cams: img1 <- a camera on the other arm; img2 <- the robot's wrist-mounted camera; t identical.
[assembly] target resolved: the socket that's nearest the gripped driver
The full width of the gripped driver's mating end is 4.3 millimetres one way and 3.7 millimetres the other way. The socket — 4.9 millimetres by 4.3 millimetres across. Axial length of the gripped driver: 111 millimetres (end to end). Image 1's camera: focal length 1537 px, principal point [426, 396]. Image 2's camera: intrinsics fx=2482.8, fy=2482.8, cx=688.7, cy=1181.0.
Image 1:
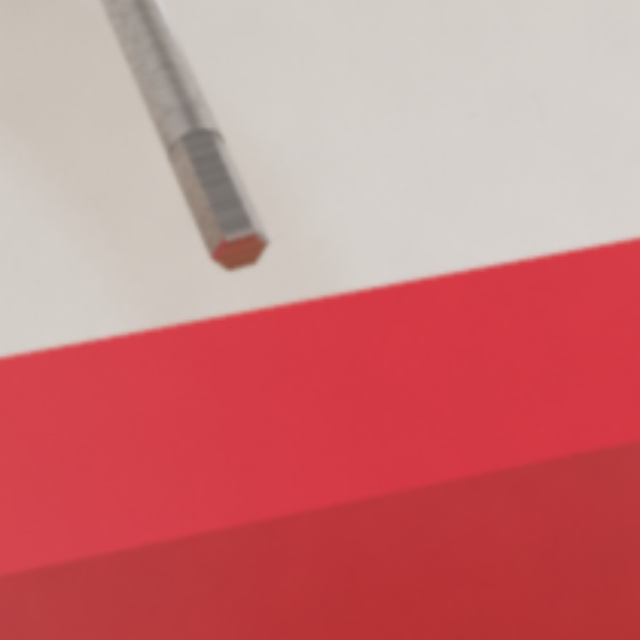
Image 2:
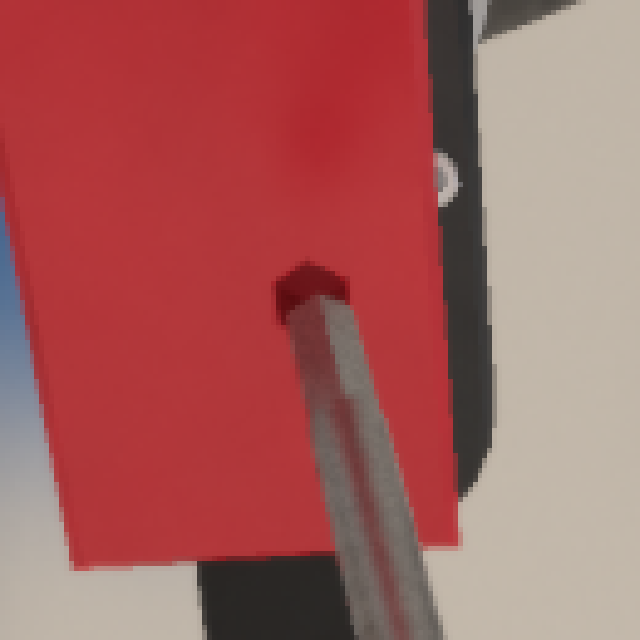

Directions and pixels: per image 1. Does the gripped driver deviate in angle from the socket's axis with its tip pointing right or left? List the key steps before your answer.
Tip at [241, 252]
20 mm back along its center line: [155, 58]
If it were straight, that would be at [193, 75]
The difference has a component of 33.1 px left
At about 13.44 px/mm, that's 33.1 / 13.44 = 2.5 mm
Its rear end leans asin(2.5 / 20) = 7° that way, so its tip points right
=> Right
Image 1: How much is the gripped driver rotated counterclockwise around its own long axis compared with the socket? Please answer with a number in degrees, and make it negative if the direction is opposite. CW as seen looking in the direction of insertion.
0
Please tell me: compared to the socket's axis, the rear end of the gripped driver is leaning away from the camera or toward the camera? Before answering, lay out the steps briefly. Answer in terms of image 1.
Tip at [241, 252]
20 mm back along its center line: [155, 58]
If it were straight, that would be at [193, 75]
The difference has a component of 26.9 px toward the camera
At about 11.04 px/mm, that's 26.9 / 11.04 = 2.4 mm
Its rear end leans asin(2.4 / 20) = 7° that way, so its tip points away from the camera
=> Toward
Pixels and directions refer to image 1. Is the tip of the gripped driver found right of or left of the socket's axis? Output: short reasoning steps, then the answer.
Tip at [241, 252], socket at [211, 398]
Gap along the axis ≈ 11.7 mm
Pushed straight in, it lands at [275, 378]
Its miss has a component of 66.9 px right
Scale that way ≈ 16.1 px/mm
Offset = 66.9 / 16.1 = 4.2 mm
=> Right
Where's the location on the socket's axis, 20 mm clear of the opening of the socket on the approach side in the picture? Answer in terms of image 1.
[164, 191]
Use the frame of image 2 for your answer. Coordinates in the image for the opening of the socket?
[311, 302]
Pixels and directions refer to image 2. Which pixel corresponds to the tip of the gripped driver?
[320, 325]
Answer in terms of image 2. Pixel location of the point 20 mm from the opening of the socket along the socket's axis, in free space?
[317, 467]
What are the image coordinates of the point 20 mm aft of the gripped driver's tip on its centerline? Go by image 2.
[377, 547]
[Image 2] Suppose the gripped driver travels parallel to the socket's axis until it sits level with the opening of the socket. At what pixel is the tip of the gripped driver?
[316, 235]
